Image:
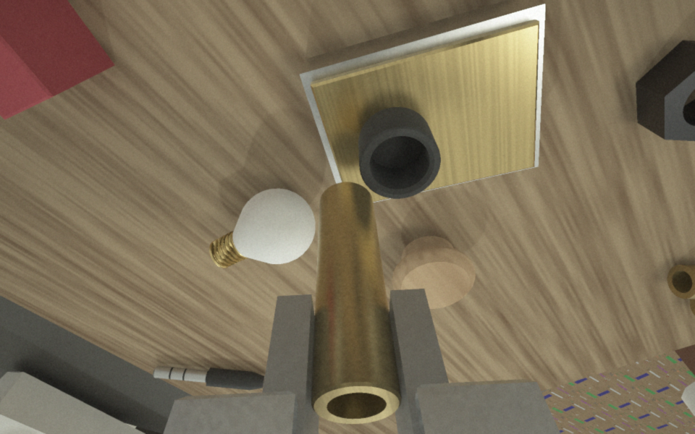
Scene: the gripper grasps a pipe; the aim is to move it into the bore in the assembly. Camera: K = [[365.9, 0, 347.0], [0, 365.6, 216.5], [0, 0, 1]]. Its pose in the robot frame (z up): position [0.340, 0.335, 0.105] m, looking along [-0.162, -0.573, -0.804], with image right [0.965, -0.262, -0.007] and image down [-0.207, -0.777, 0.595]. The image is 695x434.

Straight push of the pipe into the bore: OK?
No. Tilt the pipe's rear end 3.4° to the near side, pivoting on its tip. Shift the pipe 15.0 mm right and 8.8 mm to the near side. Then push it straight in.

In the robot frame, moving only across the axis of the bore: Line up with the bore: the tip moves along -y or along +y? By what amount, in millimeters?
+y, 6.5 mm

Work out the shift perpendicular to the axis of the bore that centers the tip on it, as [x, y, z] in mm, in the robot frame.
[16.2, 6.5, 0.0]

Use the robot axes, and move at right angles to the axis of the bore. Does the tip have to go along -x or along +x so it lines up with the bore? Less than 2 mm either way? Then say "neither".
+x

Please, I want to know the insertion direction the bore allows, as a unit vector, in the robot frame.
[0.00, 0.00, -1.00]
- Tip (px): x=346, y=204
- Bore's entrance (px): x=399, y=165
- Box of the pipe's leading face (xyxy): [319, 182, 372, 224]
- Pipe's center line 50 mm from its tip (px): x=355, y=387
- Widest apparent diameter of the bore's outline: 61 px
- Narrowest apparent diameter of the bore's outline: 52 px
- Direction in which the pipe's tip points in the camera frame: [-0.03, -0.64, 0.77]
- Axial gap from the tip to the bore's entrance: 2.2 mm
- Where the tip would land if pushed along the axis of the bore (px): x=346, y=199
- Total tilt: 3.9°
